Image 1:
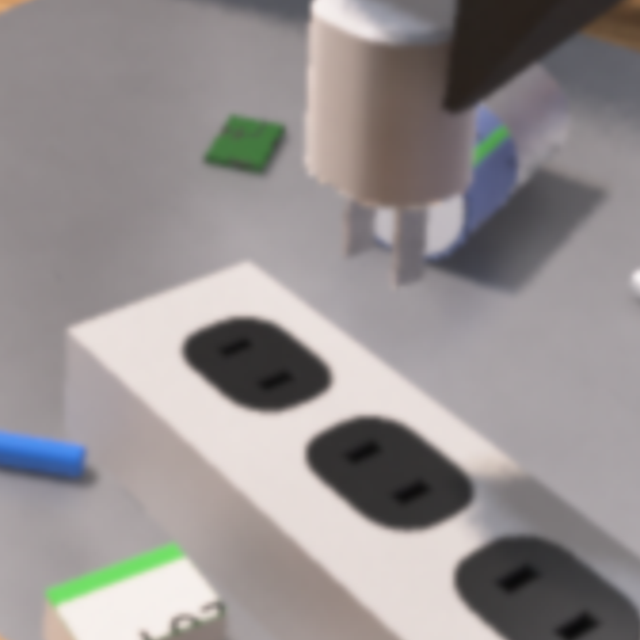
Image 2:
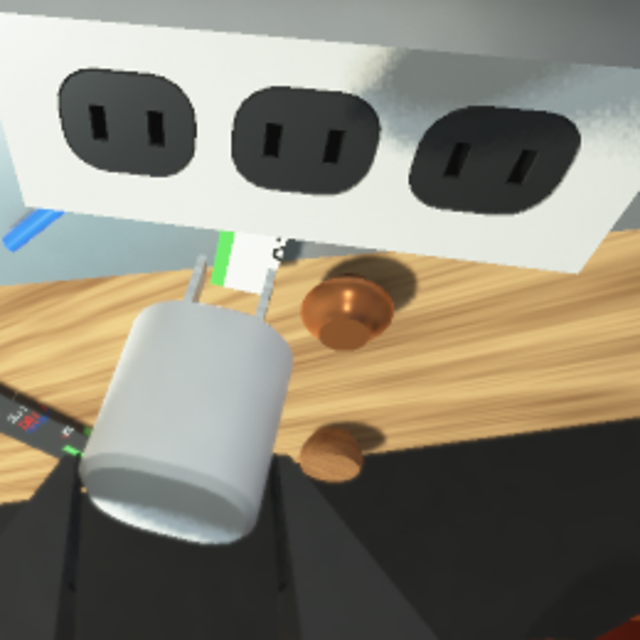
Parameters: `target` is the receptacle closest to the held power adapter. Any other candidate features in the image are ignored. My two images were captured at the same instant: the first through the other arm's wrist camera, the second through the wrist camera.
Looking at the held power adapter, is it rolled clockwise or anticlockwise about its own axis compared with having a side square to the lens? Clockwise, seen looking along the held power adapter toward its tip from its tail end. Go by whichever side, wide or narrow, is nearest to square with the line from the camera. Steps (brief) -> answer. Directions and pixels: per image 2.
Across its tip, its midline runs from (199, 265) to (274, 280)
Square to the camera, that would run from (199, 261) to (273, 284)
So it's rolled about 7° anticlockwise
Answer: Anticlockwise
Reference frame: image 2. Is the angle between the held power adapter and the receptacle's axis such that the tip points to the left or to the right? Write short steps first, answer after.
Tip at (236, 272)
30 mm back along its center line: (195, 406)
If it were straight, that would be at (208, 409)
The difference has a component of 13.9 px to the left
At about 6.11 px/mm, that's 13.9 / 6.11 = 2.3 mm
Its tail end leans asin(2.3 / 30) = 4° that way, so its tip points to the right
Answer: Right
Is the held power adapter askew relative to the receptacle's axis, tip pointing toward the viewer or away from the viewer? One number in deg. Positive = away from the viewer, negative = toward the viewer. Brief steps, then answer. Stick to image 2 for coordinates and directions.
If it were straight, the held power adapter would be seen about 47° from end-on
It's seen about 47° from end-on
Its tail end leans 47 - 47 = 0°
Answer: 0
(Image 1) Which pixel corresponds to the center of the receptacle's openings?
(388, 470)
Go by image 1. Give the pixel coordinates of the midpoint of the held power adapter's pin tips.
(381, 268)
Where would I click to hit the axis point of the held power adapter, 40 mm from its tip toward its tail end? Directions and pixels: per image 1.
(395, 54)
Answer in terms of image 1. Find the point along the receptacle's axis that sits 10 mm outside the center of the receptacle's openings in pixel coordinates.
(394, 426)
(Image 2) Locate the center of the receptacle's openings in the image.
(303, 145)
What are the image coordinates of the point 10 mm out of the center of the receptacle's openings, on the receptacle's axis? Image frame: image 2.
(297, 177)
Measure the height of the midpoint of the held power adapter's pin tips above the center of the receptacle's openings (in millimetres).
38.0 mm
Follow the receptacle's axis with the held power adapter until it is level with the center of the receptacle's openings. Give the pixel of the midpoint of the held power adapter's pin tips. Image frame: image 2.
(263, 137)
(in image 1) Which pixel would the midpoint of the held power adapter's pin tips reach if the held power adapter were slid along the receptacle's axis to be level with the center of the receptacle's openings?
(360, 443)
